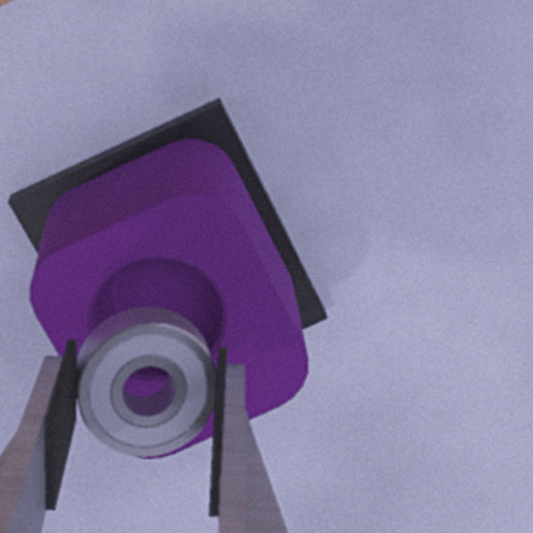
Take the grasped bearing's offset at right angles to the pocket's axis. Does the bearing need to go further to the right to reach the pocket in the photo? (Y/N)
Y
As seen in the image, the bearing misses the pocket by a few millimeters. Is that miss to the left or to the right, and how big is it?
To the left, 1.9 mm
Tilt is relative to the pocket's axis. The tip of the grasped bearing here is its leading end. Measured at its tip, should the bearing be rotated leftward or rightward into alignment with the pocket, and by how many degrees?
Rightward, 7°
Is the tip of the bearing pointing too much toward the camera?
No
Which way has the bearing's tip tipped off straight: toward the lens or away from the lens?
Away from the lens, by 8°.
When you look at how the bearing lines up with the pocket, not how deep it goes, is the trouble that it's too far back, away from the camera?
Yes
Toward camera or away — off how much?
2.7 mm away from the camera.
